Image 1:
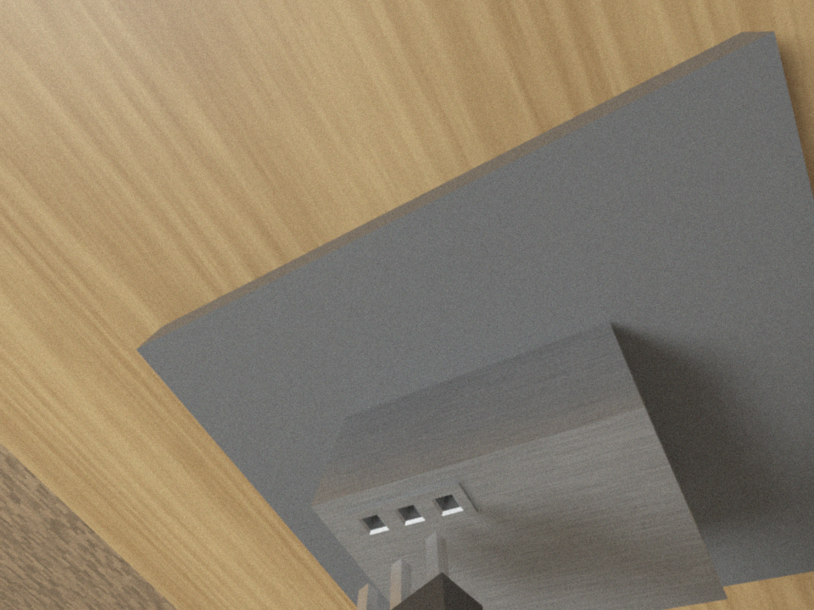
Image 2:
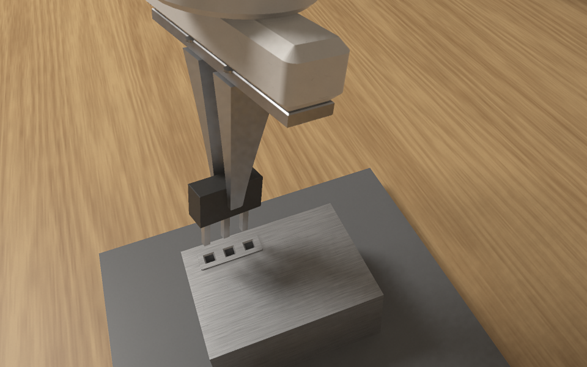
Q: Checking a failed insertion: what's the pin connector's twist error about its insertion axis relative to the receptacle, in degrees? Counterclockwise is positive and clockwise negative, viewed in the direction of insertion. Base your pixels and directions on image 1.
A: 16°
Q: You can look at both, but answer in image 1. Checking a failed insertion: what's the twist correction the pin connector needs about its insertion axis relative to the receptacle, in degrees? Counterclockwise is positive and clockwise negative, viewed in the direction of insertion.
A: -16°
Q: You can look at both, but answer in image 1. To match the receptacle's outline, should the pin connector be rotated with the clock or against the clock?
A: with
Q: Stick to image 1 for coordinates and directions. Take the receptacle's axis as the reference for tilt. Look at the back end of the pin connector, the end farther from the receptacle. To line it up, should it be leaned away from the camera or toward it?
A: Away
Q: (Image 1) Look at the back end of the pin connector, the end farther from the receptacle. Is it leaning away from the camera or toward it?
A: Toward it
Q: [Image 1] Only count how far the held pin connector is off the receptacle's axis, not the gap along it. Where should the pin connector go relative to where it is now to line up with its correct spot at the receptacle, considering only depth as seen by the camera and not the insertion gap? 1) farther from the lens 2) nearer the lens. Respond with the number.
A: 2
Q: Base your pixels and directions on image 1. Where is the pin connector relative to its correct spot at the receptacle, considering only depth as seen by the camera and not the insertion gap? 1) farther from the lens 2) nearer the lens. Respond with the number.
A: 1
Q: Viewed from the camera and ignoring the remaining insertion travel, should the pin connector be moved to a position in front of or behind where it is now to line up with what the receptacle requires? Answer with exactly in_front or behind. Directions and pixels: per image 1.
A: in_front
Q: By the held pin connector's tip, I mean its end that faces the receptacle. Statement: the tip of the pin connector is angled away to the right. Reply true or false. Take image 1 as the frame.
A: false
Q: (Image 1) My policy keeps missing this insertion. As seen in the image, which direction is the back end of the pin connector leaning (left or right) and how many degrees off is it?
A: Right, 7 degrees
